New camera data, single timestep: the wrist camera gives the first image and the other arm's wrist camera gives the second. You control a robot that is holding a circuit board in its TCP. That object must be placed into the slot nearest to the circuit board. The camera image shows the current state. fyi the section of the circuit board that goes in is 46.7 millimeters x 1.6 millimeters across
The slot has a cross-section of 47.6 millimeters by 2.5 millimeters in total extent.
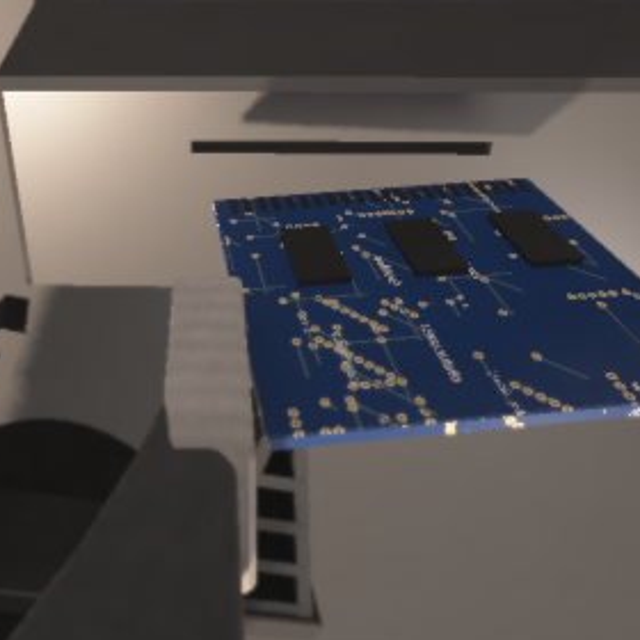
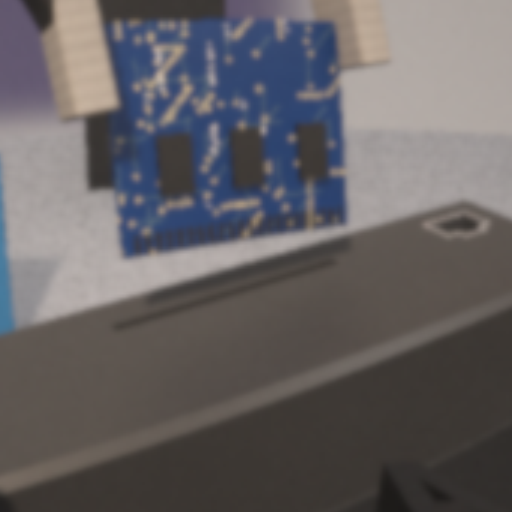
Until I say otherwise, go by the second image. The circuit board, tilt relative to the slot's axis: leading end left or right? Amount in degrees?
1.6 degrees left
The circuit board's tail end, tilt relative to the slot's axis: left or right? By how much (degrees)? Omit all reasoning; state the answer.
1.6 degrees right
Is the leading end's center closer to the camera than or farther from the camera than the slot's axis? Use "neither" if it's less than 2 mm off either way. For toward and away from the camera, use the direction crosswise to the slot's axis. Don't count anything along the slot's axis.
neither
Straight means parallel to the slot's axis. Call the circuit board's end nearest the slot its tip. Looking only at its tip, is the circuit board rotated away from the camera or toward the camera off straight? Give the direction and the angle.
Toward the camera, 11.8°
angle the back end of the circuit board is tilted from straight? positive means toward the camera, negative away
-11.8°
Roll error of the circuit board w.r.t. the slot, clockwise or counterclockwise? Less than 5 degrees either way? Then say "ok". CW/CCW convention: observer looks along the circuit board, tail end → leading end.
ok
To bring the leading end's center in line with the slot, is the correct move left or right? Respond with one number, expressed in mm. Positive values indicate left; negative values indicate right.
+2.9
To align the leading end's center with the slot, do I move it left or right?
Left
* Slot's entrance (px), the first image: x=339, y=147
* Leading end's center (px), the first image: x=371, y=192
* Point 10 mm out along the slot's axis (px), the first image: x=351, y=188
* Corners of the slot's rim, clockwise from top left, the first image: x=190, y=140, x=492, y=141, x=489, y=155, x=190, y=153
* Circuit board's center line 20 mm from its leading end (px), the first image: x=429, y=279
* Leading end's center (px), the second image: x=243, y=240
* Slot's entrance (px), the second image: x=232, y=292
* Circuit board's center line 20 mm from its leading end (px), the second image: x=235, y=131
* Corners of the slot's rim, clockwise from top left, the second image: x=111, y=325, x=332, y=258, x=339, y=263, x=115, y=331
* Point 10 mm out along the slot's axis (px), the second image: x=227, y=244
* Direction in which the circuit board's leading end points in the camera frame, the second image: [0.09, 0.96, 0.26]
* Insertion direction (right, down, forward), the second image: [0.14, 0.88, 0.45]
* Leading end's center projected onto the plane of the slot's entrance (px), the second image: x=247, y=289
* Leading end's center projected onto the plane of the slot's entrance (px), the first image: x=358, y=150
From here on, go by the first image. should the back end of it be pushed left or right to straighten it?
left
